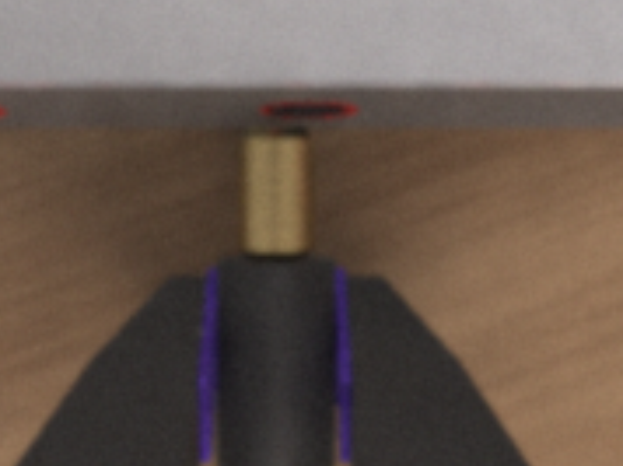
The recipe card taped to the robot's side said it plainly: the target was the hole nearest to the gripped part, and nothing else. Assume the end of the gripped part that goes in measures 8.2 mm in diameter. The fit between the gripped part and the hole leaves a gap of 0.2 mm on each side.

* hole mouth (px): (308, 110)
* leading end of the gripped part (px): (276, 126)
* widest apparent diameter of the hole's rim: 80 px
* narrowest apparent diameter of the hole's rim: 15 px
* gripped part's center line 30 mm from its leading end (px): (276, 413)
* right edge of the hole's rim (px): (348, 110)
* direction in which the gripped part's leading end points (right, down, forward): [0.00, -1.00, 0.07]
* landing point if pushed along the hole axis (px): (276, 111)
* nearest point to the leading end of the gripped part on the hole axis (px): (309, 125)
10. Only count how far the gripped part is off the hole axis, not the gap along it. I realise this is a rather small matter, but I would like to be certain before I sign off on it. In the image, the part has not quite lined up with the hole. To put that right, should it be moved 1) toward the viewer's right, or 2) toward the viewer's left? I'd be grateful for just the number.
1
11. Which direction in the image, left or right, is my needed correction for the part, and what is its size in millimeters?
Right, 3 mm
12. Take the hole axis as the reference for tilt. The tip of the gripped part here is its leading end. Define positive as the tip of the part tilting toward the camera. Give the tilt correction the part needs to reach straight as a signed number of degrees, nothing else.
-10
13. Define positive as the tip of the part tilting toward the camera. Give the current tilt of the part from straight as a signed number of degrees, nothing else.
10
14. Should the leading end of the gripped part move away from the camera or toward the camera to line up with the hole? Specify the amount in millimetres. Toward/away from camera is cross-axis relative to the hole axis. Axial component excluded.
toward, 1 mm
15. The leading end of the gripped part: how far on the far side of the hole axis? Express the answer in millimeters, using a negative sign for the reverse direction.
+1
